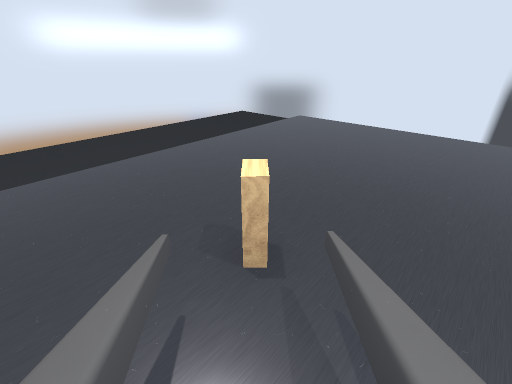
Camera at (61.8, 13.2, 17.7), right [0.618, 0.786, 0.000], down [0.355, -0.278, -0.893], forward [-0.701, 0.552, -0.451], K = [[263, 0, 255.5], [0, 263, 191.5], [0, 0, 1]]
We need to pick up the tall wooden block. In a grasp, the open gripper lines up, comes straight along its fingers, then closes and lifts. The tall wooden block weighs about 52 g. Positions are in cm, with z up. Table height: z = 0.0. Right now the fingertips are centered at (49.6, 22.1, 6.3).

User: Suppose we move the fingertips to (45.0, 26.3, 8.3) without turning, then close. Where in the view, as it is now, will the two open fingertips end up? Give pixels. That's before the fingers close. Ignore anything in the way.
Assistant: (192, 178) and (316, 176)

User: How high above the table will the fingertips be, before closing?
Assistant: 8.3 cm

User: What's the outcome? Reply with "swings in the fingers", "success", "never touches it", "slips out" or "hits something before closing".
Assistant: success

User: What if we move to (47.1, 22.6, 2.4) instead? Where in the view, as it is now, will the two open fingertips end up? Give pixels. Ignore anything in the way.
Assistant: (171, 261) and (300, 258)

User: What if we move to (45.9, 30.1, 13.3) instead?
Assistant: (231, 116) and (360, 115)
